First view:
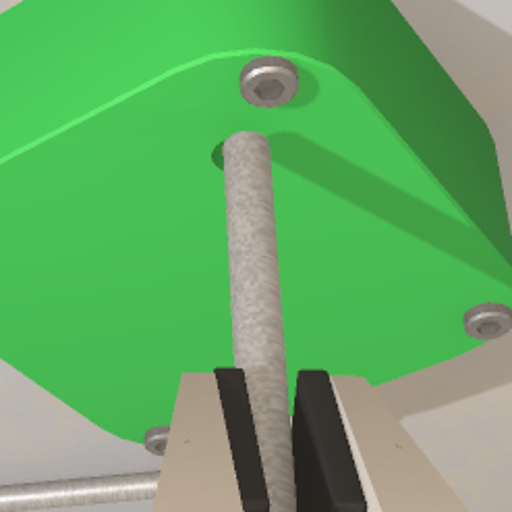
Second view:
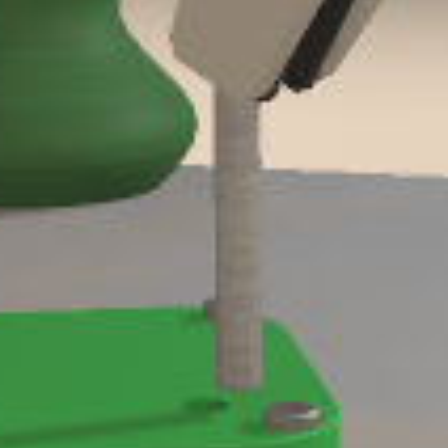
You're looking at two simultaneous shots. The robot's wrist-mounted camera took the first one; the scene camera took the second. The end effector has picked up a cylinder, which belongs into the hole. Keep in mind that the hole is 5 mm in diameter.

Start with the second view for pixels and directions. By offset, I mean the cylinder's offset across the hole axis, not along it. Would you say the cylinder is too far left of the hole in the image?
No

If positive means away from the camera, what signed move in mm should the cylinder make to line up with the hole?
+2.1 mm

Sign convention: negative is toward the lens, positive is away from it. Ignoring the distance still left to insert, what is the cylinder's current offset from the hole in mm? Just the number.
-2.1
